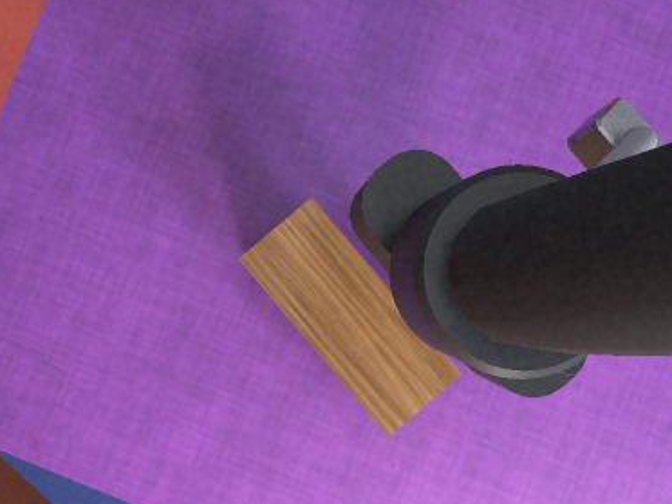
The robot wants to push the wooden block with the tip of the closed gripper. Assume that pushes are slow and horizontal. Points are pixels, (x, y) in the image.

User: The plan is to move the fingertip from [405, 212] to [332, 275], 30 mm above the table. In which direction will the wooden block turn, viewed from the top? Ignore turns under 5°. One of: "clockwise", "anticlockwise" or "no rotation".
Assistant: anticlockwise
